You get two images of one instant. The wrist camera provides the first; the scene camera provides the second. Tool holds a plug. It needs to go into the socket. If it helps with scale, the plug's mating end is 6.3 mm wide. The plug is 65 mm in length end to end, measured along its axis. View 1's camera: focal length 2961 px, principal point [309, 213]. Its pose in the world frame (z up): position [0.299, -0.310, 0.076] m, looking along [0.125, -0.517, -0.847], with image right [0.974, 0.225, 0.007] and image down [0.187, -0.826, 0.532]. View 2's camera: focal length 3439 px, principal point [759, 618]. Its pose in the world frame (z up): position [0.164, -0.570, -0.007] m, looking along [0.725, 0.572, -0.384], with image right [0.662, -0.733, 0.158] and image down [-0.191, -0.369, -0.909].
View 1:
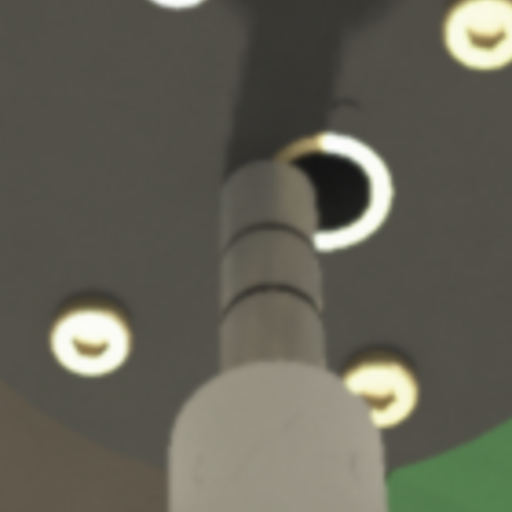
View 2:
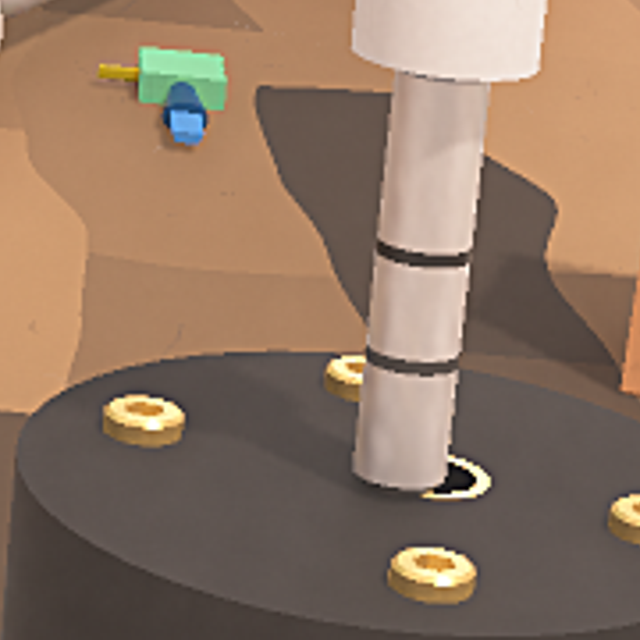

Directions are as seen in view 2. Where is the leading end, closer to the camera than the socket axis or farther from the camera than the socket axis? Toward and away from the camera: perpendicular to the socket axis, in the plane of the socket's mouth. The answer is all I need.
closer

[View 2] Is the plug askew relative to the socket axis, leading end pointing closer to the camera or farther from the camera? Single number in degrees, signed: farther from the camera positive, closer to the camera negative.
-2.1

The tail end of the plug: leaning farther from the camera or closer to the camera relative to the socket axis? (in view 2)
farther

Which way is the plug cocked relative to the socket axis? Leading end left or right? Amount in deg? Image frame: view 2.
right, 0.9°

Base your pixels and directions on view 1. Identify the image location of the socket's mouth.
[324, 192]

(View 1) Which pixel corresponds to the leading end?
[267, 194]

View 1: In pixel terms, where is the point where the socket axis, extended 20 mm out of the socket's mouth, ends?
[328, 362]

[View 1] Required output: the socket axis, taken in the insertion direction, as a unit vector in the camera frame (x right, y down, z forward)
[-0.01, -0.53, 0.85]

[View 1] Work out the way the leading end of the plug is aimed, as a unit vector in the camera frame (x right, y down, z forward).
[-0.03, -0.50, 0.86]

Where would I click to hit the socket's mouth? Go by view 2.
[427, 475]

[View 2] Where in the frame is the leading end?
[397, 485]

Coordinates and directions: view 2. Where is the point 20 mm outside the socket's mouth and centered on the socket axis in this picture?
[463, 201]

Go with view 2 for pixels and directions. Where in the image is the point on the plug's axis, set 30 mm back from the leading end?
[444, 57]

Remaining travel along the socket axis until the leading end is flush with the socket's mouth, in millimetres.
0.2 mm

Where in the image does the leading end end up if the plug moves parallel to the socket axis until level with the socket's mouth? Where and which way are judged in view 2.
[397, 488]

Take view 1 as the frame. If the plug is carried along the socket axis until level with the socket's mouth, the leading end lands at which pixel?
[267, 193]

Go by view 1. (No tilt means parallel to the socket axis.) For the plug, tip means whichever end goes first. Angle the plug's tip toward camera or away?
toward

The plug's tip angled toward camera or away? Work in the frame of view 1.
away
